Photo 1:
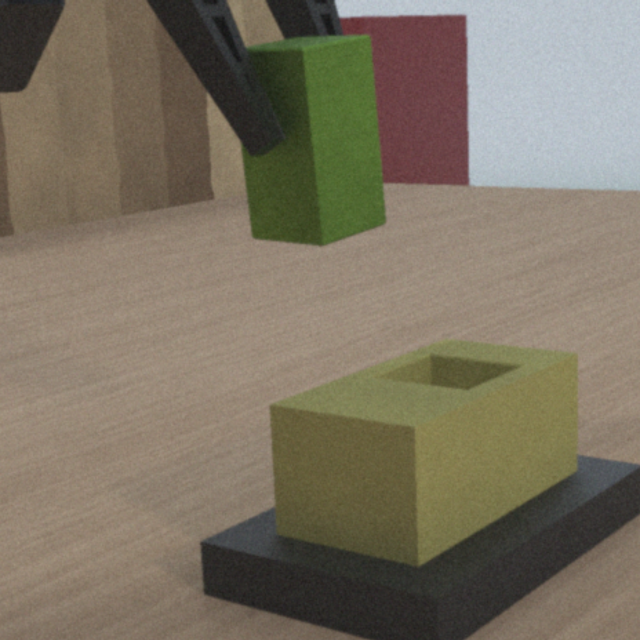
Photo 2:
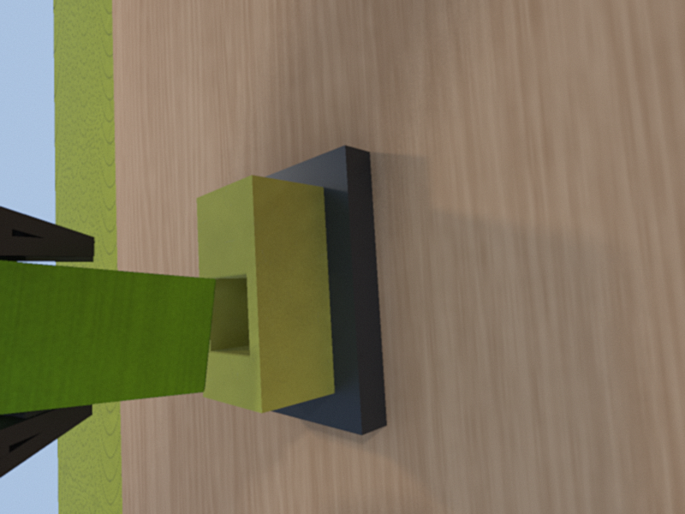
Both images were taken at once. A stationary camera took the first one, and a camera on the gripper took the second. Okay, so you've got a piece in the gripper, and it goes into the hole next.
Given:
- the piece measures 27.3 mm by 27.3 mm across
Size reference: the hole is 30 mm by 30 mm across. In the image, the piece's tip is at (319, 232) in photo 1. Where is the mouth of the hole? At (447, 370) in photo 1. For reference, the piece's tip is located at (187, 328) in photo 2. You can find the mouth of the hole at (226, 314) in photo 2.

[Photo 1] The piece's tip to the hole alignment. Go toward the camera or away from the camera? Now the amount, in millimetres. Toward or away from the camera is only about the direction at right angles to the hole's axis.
toward, 25 mm

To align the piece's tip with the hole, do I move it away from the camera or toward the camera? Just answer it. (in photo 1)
toward

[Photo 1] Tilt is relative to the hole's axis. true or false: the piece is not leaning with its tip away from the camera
false

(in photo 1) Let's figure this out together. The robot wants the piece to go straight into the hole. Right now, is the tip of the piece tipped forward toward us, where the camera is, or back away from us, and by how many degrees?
Back away from us, 5 degrees.

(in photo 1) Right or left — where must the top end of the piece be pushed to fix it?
It must be pushed to the right.

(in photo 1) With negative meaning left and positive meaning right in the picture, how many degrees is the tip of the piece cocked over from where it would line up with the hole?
3°

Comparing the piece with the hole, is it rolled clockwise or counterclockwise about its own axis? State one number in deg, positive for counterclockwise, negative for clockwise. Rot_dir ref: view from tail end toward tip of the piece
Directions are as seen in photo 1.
-6

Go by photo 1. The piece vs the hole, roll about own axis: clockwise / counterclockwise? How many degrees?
clockwise, 6°
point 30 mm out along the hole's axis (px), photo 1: (445, 261)
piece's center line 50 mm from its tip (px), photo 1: (300, 52)
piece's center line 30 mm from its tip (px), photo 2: (55, 328)
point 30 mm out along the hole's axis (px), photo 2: (148, 321)
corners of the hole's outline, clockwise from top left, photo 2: (207, 278), (245, 273), (249, 355), (209, 351)
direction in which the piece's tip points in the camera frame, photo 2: [0.72, 0.11, 0.69]
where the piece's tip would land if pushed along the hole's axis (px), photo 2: (294, 317)
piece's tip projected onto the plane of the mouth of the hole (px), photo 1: (325, 354)
